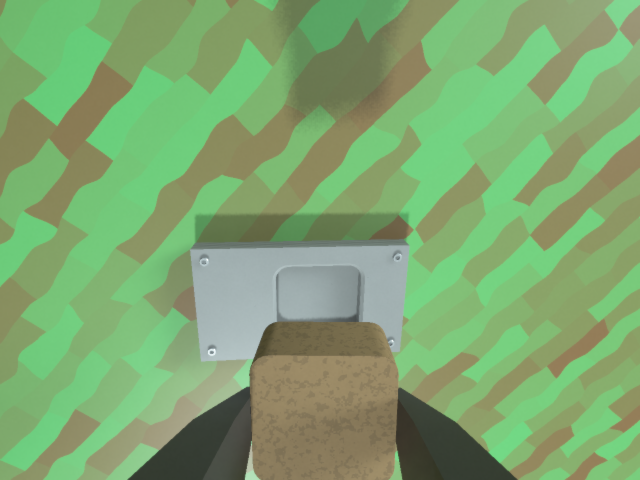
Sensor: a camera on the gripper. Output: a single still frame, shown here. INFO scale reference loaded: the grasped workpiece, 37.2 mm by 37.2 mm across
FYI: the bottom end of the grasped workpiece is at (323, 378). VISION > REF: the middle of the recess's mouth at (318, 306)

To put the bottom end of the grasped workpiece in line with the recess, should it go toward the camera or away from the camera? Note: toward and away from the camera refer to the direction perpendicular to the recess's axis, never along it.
Away
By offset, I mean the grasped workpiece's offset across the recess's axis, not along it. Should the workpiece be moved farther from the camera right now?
Yes
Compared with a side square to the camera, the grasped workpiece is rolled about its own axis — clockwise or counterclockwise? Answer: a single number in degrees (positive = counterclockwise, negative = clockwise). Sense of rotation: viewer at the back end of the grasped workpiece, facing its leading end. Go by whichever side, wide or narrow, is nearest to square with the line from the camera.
0
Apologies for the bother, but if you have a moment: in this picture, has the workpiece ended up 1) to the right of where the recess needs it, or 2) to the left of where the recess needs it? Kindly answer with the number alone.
2
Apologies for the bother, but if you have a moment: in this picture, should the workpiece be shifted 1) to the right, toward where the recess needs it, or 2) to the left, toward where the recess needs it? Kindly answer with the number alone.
1
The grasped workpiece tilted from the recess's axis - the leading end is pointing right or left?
Right
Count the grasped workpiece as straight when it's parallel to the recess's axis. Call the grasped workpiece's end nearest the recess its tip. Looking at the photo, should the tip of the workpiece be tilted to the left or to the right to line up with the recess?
To the left.
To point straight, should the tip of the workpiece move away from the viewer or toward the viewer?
toward
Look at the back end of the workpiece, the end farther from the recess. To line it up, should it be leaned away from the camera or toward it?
Away
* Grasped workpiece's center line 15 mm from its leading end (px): (323, 409)
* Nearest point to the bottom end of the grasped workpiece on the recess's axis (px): (336, 392)
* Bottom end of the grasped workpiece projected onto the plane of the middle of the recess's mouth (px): (309, 295)
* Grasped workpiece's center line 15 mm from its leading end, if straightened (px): (330, 414)
